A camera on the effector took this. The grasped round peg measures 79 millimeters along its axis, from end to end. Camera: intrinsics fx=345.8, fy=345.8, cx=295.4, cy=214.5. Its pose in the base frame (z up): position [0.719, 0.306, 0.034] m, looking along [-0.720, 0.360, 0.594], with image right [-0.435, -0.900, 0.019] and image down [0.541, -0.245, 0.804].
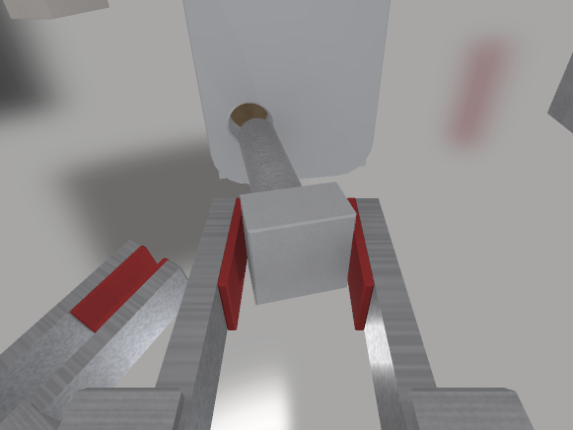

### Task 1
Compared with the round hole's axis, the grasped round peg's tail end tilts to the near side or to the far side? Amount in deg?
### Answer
Far side, 1°
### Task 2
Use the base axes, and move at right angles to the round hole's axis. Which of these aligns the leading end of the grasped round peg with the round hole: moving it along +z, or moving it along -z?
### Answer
-z
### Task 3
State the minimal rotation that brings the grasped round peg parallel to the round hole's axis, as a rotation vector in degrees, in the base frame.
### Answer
[1, 1, 5]
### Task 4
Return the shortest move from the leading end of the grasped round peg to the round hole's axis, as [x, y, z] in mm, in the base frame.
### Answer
[1.3, 1.9, -4.7]
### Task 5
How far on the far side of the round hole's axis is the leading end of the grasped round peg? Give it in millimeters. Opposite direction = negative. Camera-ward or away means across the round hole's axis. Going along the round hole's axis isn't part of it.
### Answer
4.8
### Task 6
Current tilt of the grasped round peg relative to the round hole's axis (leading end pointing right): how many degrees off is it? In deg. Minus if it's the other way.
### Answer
-5
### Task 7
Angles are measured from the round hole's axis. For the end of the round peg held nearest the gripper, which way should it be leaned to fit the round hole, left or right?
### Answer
left
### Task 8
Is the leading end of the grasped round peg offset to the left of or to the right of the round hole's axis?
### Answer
Right
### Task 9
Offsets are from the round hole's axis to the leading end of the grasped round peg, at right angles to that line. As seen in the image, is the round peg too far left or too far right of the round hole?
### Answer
Too far right
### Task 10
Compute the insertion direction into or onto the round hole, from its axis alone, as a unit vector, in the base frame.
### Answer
[-0.83, 0.56, 0.00]
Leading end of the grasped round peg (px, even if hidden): (256, 135)
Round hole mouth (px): (250, 124)
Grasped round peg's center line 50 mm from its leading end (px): (280, 199)
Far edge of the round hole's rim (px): (252, 143)
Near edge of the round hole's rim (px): (247, 103)
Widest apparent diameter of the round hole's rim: 42 px
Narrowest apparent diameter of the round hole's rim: 40 px
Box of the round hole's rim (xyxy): [228, 103, 271, 144]
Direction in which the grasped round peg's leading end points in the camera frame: [-0.24, -0.59, 0.77]
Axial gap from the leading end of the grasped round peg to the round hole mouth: 0.8 mm
